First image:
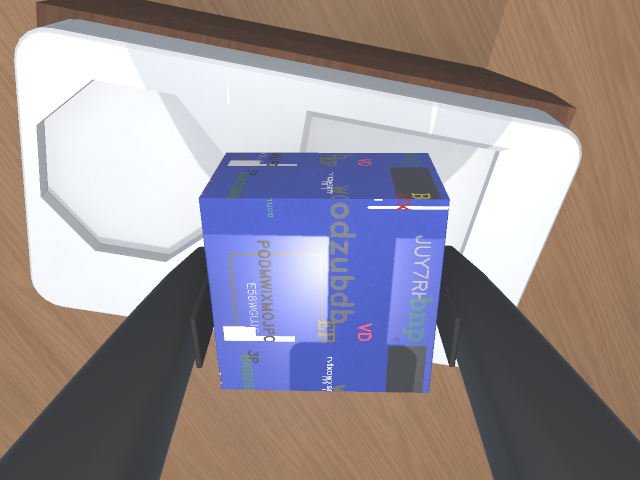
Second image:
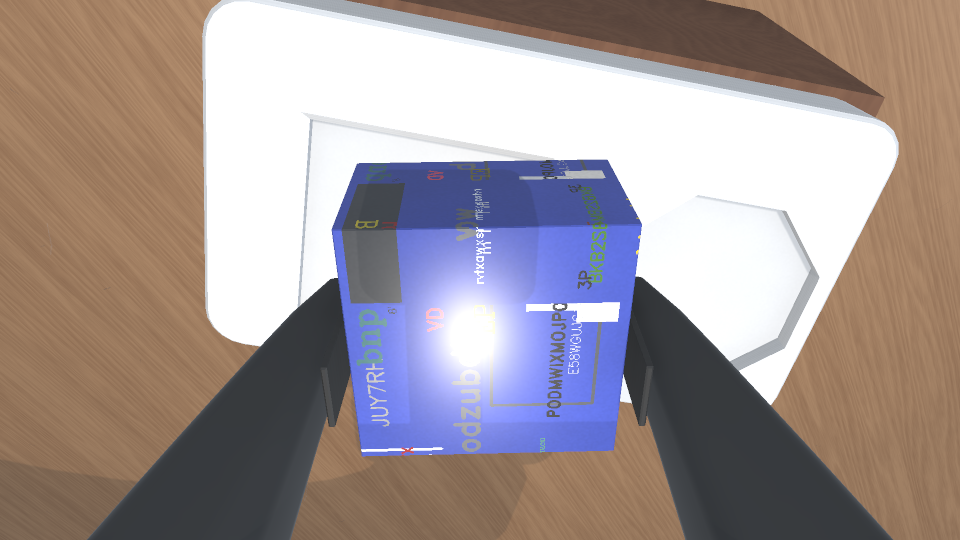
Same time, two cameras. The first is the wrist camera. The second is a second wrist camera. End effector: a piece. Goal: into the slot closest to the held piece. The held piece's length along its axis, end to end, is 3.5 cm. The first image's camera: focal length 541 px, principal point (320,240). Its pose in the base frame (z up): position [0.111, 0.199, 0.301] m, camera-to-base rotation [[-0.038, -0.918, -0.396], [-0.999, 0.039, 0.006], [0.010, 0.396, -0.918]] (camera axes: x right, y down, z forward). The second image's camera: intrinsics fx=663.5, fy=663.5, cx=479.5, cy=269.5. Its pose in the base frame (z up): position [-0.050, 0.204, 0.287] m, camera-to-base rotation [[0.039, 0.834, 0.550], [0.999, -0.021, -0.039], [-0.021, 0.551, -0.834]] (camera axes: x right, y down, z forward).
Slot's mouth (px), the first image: (384,222)
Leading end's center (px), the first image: (326,242)
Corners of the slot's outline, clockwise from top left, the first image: (312,118), (501,153), (445,308), (282,282)
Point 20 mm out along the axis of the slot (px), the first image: (391,251)
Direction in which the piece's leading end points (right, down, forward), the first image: [0.03, -0.45, 0.89]
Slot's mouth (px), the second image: (412,248)
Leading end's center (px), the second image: (483,269)
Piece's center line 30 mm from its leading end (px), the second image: (487,338)
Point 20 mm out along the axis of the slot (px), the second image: (404,284)
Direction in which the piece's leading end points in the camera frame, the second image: [-0.02, -0.50, 0.87]
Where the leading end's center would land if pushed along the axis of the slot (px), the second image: (483,246)
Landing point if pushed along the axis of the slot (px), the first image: (326,223)
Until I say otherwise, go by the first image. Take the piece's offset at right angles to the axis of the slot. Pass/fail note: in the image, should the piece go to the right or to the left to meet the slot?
To the right
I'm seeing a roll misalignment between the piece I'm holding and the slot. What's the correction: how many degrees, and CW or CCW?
11° CW
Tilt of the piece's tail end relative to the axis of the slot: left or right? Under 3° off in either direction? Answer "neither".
neither
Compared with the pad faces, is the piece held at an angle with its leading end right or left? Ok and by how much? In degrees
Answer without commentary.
Right, 2°
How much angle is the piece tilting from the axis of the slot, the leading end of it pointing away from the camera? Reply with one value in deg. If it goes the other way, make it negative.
2
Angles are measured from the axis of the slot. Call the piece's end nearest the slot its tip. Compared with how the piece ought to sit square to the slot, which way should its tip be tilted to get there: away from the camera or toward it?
Toward it
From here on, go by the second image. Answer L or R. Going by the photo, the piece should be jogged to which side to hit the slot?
L
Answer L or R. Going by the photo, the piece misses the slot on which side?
R
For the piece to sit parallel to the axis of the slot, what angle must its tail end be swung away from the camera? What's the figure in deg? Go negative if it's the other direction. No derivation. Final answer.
-1
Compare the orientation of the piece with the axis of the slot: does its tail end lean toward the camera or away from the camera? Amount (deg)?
Away, 1°
